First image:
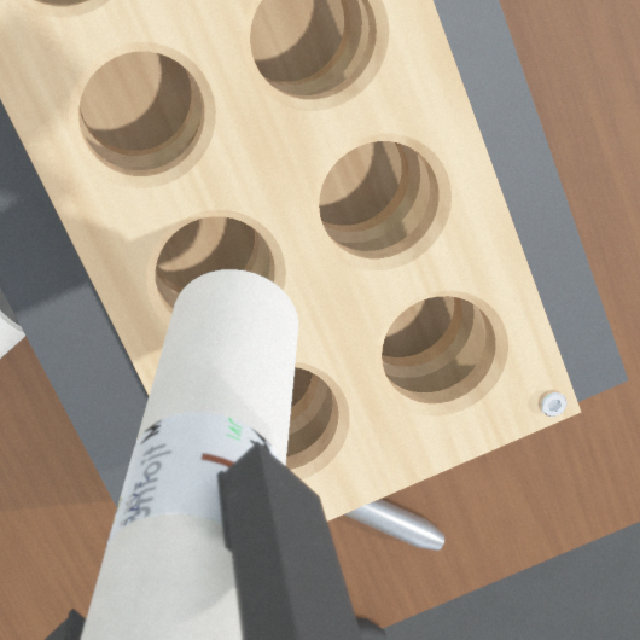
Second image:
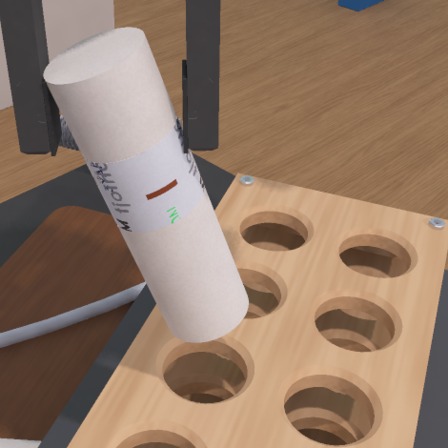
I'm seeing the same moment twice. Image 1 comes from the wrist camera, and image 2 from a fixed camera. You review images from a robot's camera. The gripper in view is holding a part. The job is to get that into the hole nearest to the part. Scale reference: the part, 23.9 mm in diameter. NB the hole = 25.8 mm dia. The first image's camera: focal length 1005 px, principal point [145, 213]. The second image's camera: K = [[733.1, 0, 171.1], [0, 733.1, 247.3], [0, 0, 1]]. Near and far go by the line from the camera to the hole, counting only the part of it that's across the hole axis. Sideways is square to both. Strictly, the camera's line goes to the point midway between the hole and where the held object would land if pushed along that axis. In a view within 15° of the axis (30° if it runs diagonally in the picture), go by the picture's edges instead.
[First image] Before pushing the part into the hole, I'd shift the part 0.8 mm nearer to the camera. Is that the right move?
No. Tilt the part's tail end 19° to the right and 9° nearer to the camera, pivoting on its tip. Then make that move, and slide it straight in.
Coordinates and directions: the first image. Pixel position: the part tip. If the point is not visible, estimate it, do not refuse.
[235, 319]
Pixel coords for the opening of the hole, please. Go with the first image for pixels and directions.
[216, 277]
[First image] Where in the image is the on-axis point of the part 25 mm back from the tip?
[219, 405]
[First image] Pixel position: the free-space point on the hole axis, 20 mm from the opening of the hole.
[230, 311]
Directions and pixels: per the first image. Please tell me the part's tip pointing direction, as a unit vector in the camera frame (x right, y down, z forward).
[0.19, -0.49, 0.85]
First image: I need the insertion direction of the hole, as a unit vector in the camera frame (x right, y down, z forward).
[-0.06, -0.27, 0.96]
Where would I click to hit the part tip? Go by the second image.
[208, 313]
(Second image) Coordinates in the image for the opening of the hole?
[205, 365]
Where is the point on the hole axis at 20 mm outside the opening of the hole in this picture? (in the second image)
[208, 317]
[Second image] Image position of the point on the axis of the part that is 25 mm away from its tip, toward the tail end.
[179, 247]
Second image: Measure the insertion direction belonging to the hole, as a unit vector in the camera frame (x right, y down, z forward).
[-0.01, 0.78, 0.62]
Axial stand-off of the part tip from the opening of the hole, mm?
22.5 mm
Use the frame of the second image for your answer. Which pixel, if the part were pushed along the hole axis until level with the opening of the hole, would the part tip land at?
[205, 367]
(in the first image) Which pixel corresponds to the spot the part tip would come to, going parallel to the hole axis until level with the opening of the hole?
[219, 280]
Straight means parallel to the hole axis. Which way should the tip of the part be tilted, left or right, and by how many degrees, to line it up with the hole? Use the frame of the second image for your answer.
Left, 20 degrees
